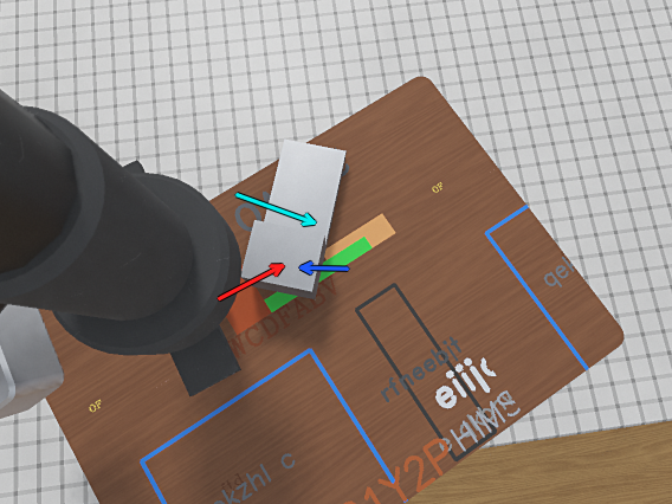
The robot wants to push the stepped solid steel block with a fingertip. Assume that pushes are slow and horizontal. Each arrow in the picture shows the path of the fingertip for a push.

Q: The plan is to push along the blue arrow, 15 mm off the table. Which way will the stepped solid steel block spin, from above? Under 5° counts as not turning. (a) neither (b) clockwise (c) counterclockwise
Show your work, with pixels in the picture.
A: The push goes from (347, 268) to (301, 267).
In the picture, it goes mostly left.
The center of mass is at (294, 233).
The push's line passes below the center of mass.
Pushing left, below the center of mass, turns it clockwise.
Answer: b
